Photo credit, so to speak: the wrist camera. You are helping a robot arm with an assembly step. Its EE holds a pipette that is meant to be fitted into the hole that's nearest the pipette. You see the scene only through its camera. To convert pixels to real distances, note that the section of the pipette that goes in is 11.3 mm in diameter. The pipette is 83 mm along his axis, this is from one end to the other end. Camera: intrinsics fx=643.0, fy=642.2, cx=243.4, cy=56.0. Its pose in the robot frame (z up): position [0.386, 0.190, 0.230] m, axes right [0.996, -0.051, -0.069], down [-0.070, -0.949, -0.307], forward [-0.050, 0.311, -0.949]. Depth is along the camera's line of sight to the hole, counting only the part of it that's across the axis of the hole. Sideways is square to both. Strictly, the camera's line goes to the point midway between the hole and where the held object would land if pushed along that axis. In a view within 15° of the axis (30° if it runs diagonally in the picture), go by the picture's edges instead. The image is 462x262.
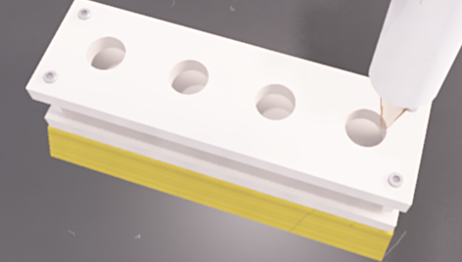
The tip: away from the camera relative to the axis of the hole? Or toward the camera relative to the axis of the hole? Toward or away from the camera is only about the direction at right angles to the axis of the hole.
toward
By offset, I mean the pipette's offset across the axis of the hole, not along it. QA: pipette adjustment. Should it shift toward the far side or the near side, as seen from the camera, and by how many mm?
Far side, 7.4 mm
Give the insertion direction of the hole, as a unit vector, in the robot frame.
[-0.08, -0.21, -0.97]
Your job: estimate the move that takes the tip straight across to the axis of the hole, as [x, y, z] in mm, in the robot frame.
[-0.4, 8.4, -1.8]
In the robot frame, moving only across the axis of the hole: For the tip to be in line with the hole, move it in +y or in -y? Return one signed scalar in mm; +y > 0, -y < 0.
8.4
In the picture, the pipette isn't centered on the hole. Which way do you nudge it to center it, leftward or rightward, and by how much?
Leftward, 4.5 mm
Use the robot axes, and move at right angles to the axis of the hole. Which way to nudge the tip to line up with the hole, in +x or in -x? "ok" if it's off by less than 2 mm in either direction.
ok
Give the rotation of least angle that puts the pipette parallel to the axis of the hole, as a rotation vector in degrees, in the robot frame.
[5, -1, 0]
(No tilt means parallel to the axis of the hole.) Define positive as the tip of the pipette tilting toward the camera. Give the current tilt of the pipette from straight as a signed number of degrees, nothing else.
5.1
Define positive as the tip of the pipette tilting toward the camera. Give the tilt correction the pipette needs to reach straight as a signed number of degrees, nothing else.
-5.1
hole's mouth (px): (365, 127)
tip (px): (384, 125)
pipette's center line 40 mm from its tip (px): (423, 30)
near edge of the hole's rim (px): (358, 145)
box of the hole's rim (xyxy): [344, 108, 387, 147]
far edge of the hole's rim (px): (373, 110)
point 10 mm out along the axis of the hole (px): (371, 113)
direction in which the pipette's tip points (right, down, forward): [-0.02, 0.58, 0.81]
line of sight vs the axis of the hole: 26.2°
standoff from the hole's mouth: 20.7 mm
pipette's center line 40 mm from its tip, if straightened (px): (421, 45)
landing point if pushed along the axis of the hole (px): (371, 155)
